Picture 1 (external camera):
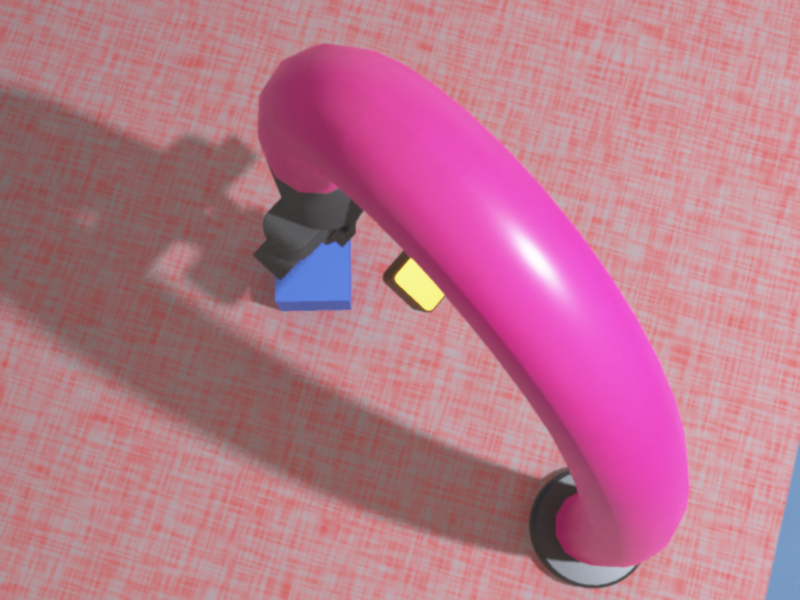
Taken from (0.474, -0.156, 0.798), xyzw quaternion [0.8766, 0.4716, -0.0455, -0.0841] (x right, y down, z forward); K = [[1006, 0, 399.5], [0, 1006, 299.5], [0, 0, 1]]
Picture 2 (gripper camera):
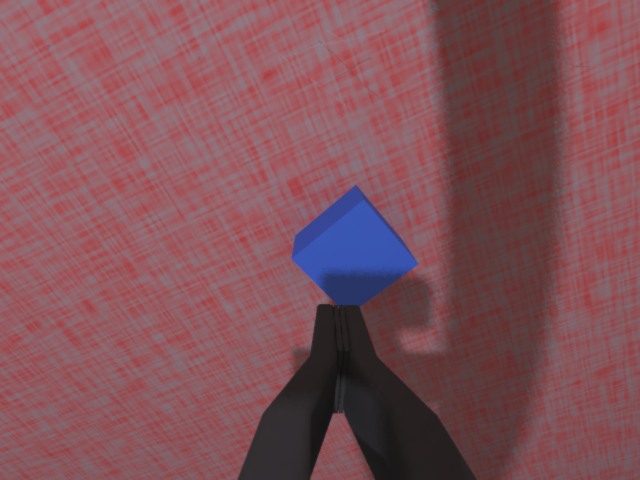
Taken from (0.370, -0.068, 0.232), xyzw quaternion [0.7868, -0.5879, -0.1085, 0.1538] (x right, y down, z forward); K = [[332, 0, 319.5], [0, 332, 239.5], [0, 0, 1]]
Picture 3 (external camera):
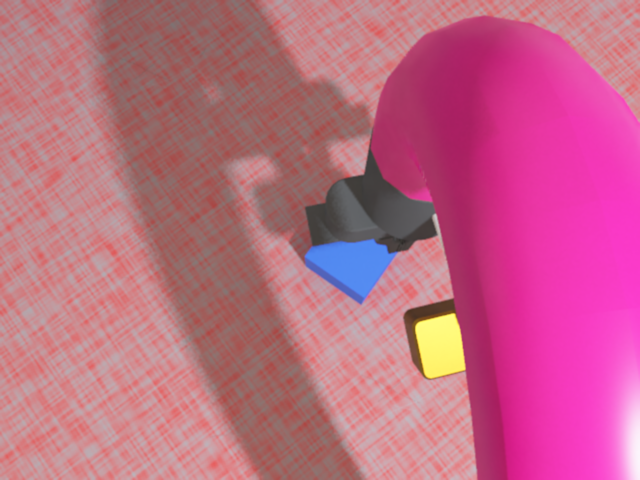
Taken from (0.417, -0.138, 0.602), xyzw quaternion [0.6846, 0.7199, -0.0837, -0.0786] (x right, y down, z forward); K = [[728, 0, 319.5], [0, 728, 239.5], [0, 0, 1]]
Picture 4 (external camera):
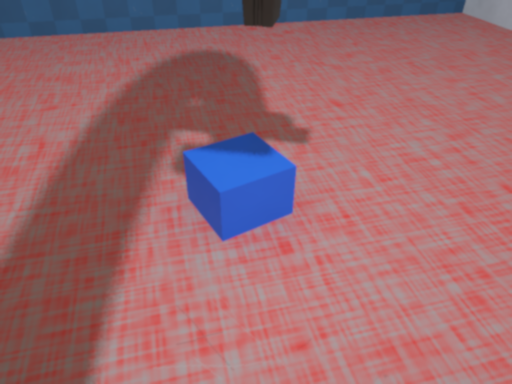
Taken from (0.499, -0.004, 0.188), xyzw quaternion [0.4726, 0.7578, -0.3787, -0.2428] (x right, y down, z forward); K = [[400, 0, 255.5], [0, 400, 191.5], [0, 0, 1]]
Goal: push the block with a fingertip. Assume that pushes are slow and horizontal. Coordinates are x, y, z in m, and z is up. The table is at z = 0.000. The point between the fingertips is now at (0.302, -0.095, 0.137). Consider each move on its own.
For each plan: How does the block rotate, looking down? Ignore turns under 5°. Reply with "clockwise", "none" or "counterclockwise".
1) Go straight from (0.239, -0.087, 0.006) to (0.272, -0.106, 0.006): none
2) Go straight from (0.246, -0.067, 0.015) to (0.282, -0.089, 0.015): clockwise
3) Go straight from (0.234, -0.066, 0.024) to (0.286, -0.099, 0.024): clockwise
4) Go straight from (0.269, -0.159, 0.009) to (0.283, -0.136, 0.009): none
